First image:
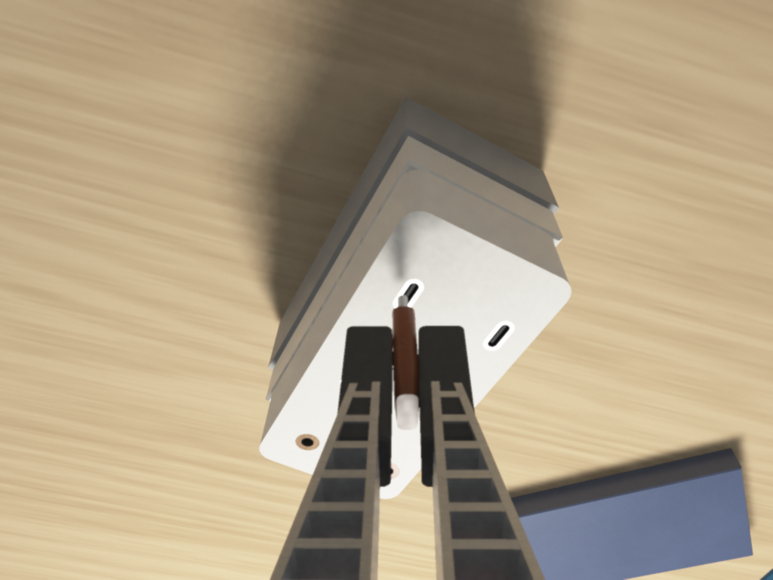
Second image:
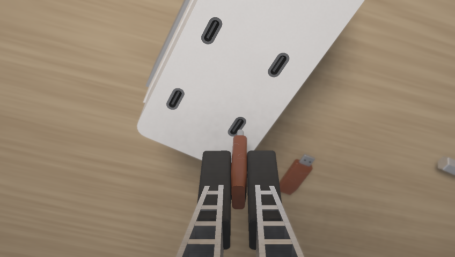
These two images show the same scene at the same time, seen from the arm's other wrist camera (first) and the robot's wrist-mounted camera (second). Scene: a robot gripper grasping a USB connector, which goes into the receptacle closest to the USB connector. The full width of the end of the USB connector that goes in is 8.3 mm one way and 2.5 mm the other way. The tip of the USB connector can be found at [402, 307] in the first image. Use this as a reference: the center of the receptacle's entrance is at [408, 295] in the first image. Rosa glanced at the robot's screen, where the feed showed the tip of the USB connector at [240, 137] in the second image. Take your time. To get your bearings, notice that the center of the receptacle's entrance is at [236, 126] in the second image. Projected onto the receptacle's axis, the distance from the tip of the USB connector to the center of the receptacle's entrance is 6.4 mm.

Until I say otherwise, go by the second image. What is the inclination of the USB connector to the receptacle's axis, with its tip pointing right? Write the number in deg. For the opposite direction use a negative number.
2

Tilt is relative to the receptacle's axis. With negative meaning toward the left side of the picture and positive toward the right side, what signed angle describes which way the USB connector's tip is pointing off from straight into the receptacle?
+2°

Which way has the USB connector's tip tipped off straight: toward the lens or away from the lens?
Away from the lens, by 2°.

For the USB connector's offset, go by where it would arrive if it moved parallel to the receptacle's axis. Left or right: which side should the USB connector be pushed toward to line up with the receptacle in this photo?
left

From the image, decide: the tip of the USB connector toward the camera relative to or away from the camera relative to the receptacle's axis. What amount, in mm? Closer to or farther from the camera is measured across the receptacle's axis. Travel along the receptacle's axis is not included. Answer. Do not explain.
away, 0.9 mm

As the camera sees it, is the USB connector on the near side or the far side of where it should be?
the far side

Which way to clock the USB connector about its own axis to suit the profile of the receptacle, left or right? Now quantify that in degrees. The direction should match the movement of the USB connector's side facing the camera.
right, 29°

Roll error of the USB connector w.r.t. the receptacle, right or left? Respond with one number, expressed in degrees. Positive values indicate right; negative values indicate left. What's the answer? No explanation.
-29
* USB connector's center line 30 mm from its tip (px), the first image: [406, 398]
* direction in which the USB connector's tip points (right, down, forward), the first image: [-0.01, -0.60, 0.80]
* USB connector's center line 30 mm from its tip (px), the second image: [238, 189]
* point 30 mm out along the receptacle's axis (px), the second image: [236, 176]
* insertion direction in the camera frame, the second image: [0.02, -0.58, 0.82]
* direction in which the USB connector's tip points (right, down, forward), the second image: [0.05, -0.55, 0.83]
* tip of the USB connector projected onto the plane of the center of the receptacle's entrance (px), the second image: [240, 128]
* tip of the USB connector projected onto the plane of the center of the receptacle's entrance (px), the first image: [402, 292]

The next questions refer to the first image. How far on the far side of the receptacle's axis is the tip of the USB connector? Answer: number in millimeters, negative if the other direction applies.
-0.9

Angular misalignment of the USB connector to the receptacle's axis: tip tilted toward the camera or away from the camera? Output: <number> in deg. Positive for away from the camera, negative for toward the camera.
-2

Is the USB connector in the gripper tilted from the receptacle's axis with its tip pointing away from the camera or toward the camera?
toward

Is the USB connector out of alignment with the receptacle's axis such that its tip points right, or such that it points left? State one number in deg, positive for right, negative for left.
-2

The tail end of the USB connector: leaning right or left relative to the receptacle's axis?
right
